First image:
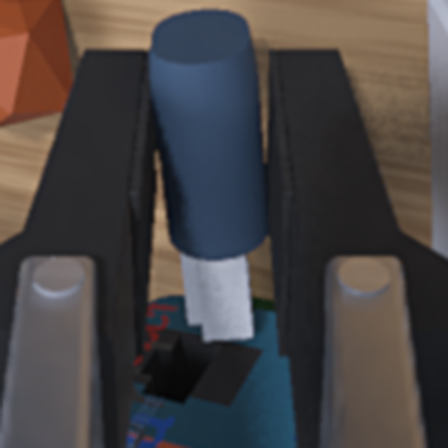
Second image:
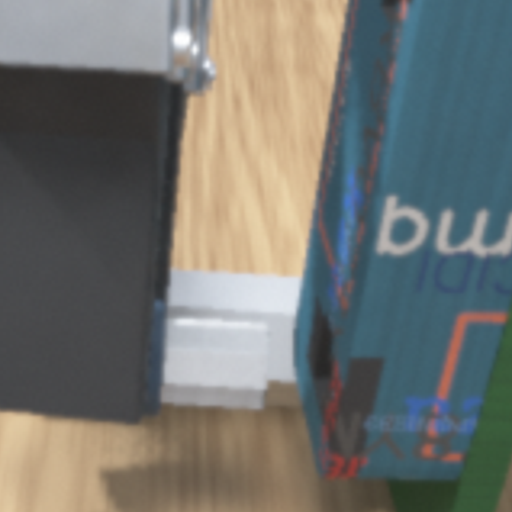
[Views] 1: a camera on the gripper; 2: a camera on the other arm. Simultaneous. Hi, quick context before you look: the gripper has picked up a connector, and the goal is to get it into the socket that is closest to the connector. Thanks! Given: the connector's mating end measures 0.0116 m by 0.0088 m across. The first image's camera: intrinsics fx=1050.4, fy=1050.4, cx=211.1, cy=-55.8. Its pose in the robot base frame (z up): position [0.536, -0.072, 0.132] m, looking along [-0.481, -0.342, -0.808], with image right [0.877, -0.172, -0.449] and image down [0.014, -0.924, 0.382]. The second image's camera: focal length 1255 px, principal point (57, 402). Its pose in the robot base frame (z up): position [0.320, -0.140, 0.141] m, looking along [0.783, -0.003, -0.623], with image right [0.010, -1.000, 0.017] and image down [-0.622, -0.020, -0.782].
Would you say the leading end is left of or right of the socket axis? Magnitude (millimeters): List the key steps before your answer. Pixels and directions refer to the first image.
Leading end at (228, 310), socket at (182, 368)
Gap along the axis ≈ 6.7 mm
Pushed straight in, it lands at (235, 348)
Its miss has a component of 56.4 px right
Scale that way ≈ 7.04 px/mm
Offset = 56.4 / 7.04 = 8.0 mm
So: right, 8.0 mm
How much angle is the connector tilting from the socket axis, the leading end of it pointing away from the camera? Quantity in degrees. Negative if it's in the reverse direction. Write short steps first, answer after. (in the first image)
Leading end at (228, 310)
30 mm back along its center line: (209, 128)
If it were straight, that would be at (190, 127)
The difference has a component of 4.6 px closer to the camera
At about 3.82 px/mm, that's 4.6 / 3.82 = 1.2 mm
Its back end leans asin(1.2 / 30) = 2° that way, so its leading end points farther from the camera
So: +2
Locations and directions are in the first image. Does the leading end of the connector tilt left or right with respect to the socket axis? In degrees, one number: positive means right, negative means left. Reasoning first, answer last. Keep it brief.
Leading end at (228, 310)
30 mm back along its center line: (209, 128)
If it were straight, that would be at (190, 127)
The difference has a component of 18.7 px right
At about 7.62 px/mm, that's 18.7 / 7.62 = 2.5 mm
Its back end leans asin(2.5 / 30) = 5° that way, so its leading end points left
So: -5
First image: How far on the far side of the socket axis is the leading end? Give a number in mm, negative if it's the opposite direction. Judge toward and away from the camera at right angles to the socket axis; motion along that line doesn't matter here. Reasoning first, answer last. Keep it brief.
The first image: leading end at (228, 310), socket at (182, 368)
The second image: leading end at (265, 365), socket at (323, 358)
Let g be the gap along the axis, d the offset away from the first image's camera, and s the offset to the right in the first image
s ≈ 8.0 mm
In the first image it looks 5.7 mm out along the axis: 0.75 g + 0.66 d - 0.02 s = 5.7
In the second image it looks 1.2 mm across the axis (down is positive): 1.0 d = 1.2
Solving: g = 6.8 mm, d = 1.2 mm
So: +1.2
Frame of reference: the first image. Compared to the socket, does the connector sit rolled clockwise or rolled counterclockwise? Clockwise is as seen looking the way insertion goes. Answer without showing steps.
counterclockwise
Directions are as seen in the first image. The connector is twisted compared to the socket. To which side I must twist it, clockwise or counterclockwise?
Clockwise
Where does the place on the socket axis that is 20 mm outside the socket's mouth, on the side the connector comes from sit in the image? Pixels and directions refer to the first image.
(155, 252)
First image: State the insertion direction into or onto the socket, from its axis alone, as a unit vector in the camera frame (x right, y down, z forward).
[0.17, 0.92, 0.34]
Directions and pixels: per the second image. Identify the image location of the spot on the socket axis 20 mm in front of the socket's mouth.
(180, 356)
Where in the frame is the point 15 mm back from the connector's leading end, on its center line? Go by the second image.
(163, 359)
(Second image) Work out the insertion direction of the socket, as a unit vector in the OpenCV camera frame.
[1.00, 0.02, 0.00]
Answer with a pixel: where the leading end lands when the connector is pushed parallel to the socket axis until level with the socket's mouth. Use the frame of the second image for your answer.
(311, 366)
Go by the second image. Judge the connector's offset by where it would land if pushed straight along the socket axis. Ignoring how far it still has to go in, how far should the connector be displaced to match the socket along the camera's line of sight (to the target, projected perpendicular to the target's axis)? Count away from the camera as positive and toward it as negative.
-8.0 mm
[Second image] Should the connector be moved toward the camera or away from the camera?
toward the camera
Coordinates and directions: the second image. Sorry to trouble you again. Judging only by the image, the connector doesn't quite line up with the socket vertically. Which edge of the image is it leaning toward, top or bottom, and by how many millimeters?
Bottom, 1.2 mm
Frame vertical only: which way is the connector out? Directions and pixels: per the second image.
Toward the bottom
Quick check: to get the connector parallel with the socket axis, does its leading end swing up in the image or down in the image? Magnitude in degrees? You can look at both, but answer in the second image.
up, 2 degrees
